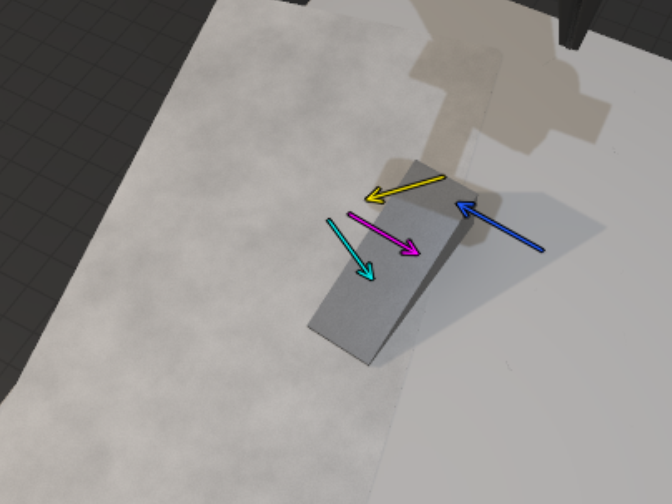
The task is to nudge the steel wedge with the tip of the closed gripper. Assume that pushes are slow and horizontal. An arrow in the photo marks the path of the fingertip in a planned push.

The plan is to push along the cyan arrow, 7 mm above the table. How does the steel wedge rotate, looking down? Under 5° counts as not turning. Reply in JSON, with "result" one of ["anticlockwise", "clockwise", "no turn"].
{"result": "anticlockwise"}
